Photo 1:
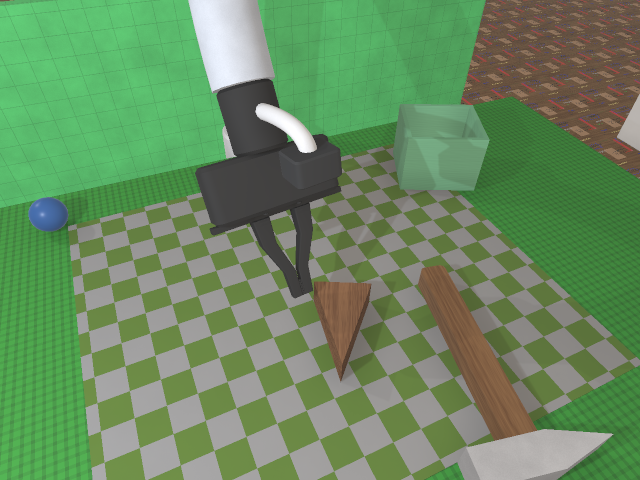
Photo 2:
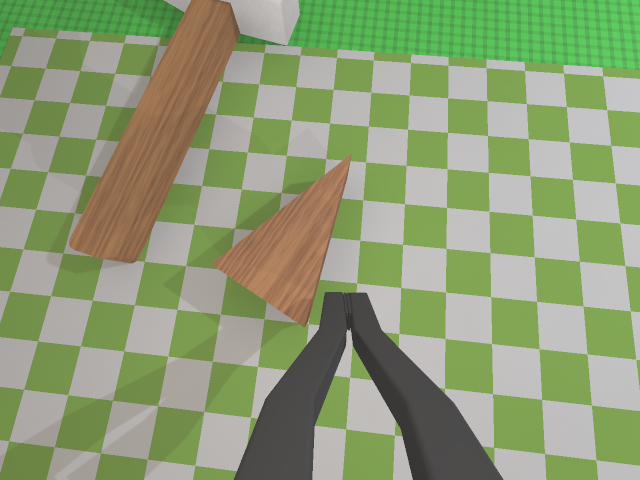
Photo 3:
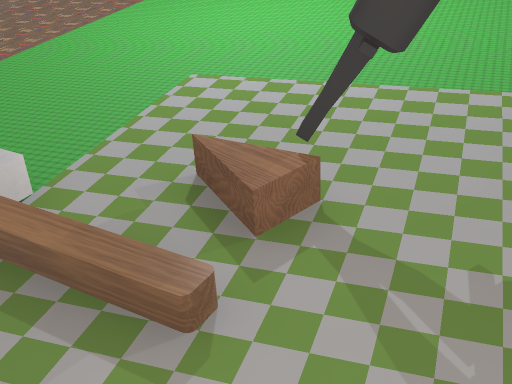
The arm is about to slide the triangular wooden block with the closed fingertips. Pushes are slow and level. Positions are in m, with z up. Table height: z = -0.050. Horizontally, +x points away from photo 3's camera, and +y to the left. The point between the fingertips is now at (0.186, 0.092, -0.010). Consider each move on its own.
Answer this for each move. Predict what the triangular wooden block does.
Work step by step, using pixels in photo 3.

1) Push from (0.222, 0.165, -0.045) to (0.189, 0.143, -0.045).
Center of mass: (254, 180)
Path: (206, 161) to (233, 180)
The line of the push goes through the center of mass.
The fingertip meets that side 62° from head-on, so it slides along it, and the force ends up right of the center of mass.
That turns it counterclockwise.
Answer: It slides, and turns counterclockwise by about 10° (seen from above).

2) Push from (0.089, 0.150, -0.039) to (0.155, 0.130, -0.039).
Center of mass: (254, 180)
Path: (214, 253) to (250, 195)
The line of the push goes through the center of mass.
The fingertip meets that side 47° from head-on, so it slides along it, and the force ends up right of the center of mass.
That turns it counterclockwise.
Answer: It slides, and turns counterclockwise by about 25° (seen from above).
